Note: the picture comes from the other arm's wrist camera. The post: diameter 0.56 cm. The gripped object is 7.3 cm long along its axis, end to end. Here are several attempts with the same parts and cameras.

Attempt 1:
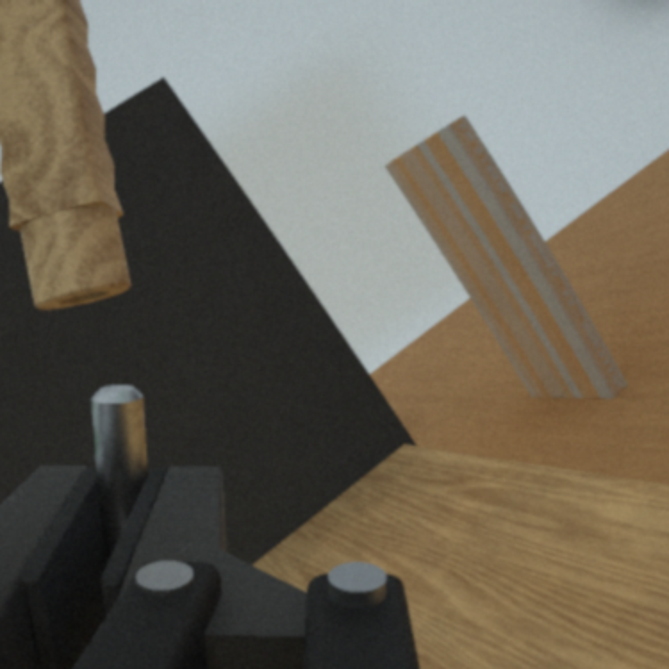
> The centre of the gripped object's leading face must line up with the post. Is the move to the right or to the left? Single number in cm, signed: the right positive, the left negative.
+0.3
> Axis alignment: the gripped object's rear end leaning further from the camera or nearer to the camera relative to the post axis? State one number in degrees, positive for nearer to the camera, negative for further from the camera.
-13
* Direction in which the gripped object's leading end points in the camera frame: [0.21, 0.97, 0.11]

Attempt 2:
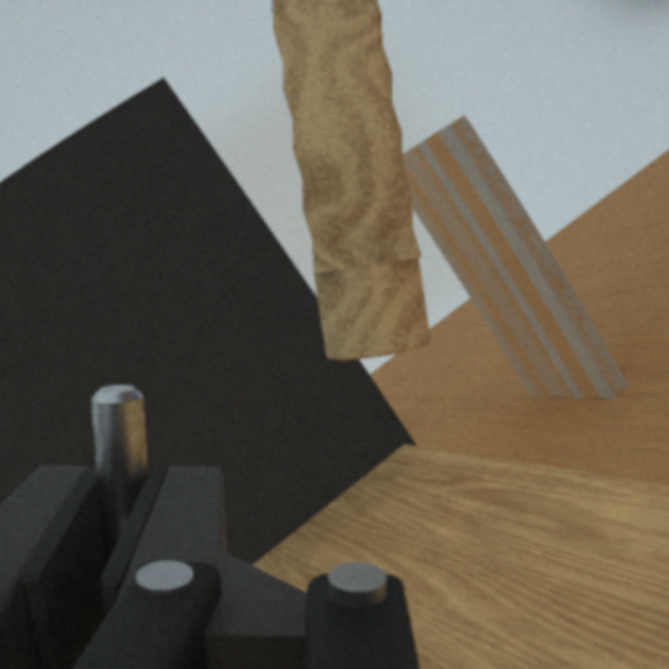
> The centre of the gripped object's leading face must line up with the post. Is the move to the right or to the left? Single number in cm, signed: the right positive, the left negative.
-2.8
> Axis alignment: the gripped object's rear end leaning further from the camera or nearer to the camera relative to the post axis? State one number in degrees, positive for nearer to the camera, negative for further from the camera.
-4
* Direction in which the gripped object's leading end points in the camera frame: [0.16, 0.96, 0.22]

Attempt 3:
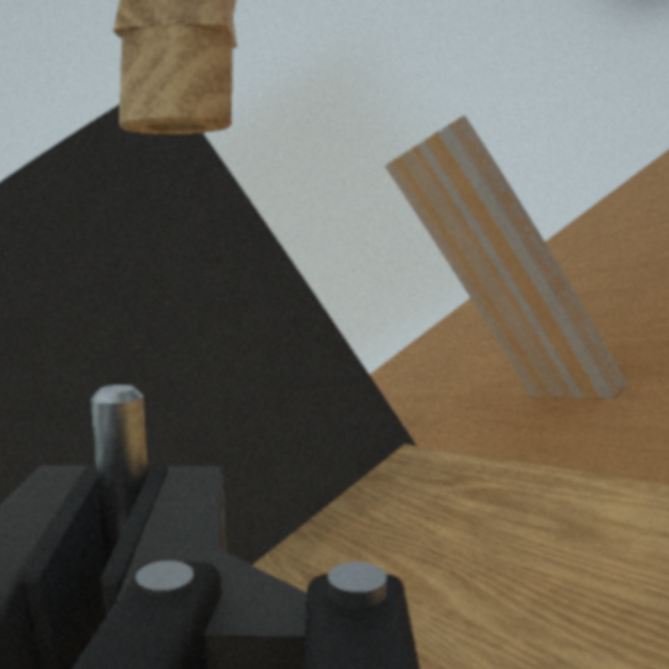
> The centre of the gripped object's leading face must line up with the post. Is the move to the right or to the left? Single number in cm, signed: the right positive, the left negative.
-0.7
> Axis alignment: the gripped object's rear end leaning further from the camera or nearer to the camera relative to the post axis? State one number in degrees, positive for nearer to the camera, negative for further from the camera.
-2
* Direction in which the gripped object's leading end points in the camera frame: [-0.01, 0.97, 0.24]

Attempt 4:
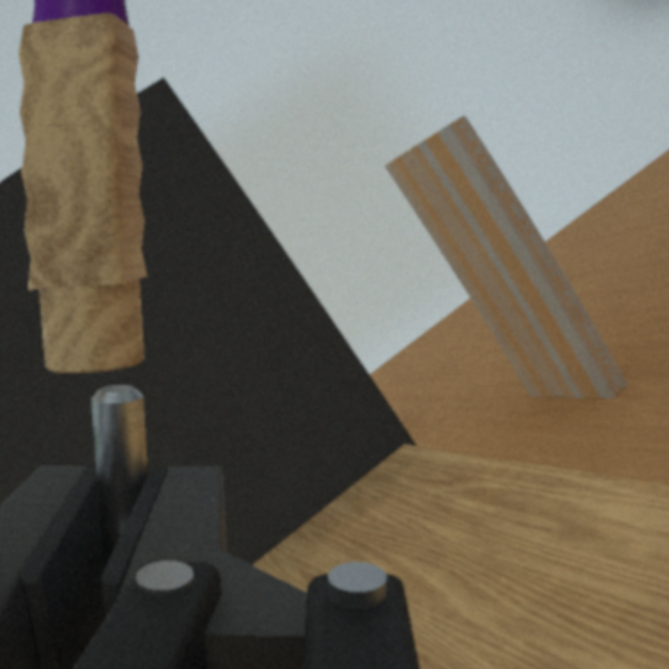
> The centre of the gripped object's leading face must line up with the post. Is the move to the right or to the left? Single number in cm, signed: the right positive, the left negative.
+0.2
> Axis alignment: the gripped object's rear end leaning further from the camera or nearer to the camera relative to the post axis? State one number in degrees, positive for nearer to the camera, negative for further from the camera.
-1
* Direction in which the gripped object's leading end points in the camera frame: [0.03, 0.96, 0.27]

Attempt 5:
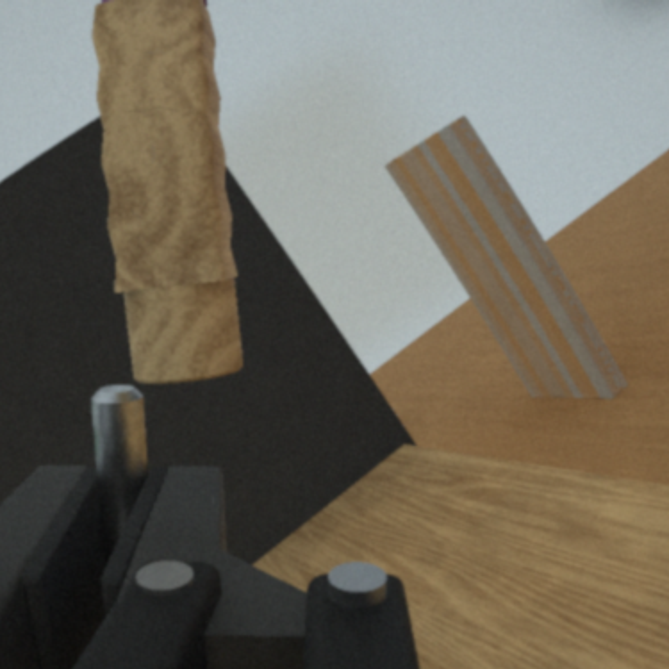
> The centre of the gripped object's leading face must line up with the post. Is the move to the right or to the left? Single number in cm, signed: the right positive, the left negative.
-0.8
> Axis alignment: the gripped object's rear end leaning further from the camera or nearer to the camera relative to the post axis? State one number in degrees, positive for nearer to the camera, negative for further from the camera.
-4
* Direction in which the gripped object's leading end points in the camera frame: [0.09, 0.97, 0.24]

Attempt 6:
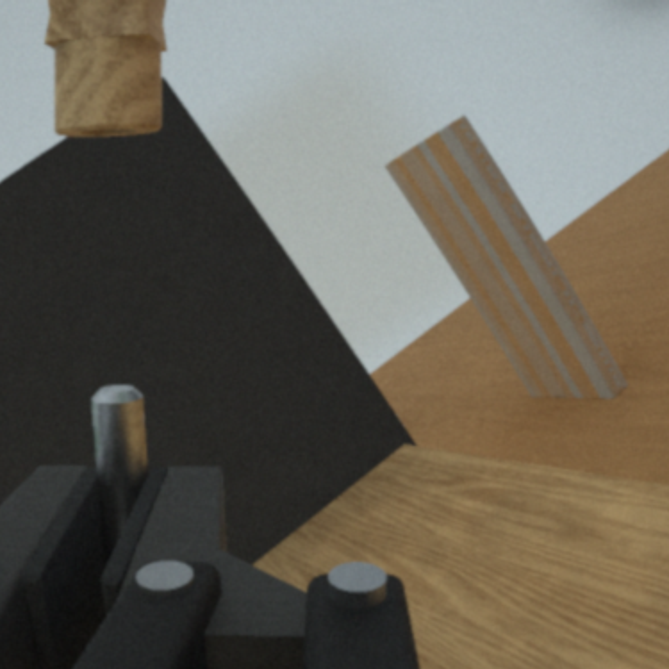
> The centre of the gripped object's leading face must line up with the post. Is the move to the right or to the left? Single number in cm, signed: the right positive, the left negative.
0.0
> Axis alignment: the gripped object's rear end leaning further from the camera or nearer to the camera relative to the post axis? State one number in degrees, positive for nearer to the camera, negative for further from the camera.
0
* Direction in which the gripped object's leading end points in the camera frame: [0.00, 0.96, 0.28]

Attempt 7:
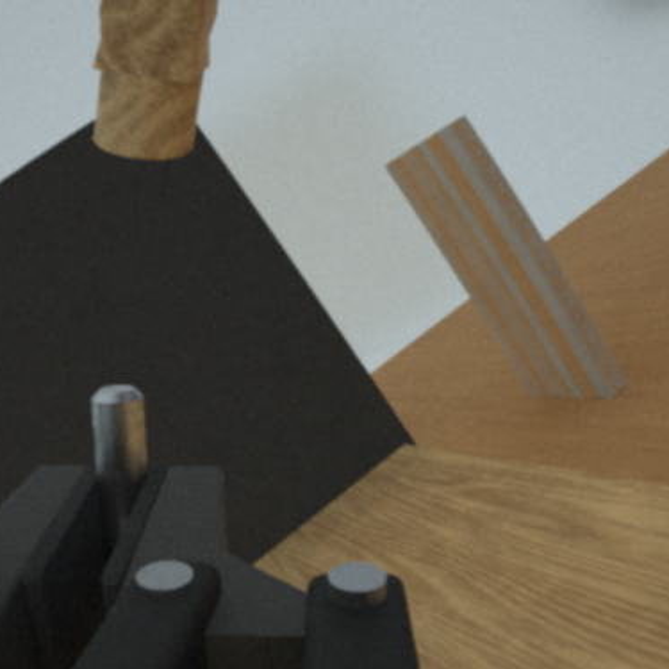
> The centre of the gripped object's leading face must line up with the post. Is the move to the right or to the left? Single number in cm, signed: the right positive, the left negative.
-0.4
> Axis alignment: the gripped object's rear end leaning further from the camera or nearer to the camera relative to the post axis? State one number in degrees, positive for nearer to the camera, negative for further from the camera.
+22
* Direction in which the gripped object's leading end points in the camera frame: [-0.19, 0.79, 0.58]

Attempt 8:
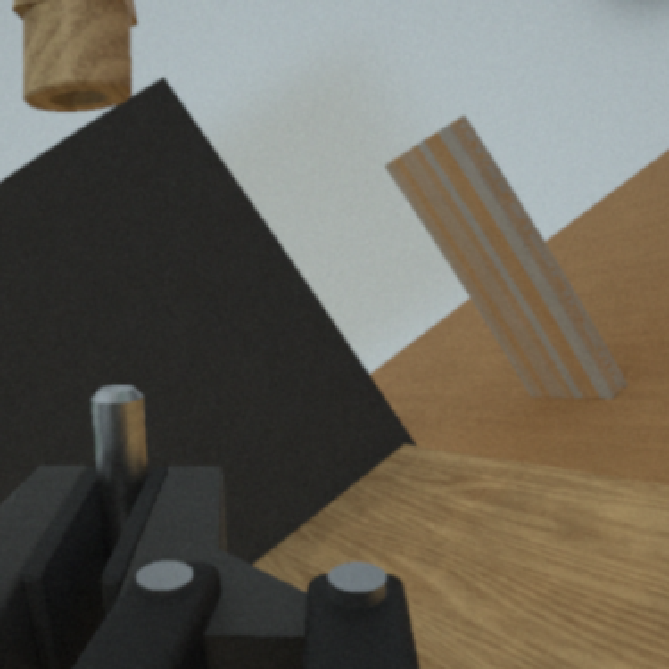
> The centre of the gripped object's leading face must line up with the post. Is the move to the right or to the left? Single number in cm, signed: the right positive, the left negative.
+0.3
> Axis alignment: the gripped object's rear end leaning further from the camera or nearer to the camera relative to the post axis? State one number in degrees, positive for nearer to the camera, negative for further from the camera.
-8
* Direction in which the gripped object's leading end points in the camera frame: [0.06, 0.99, 0.15]
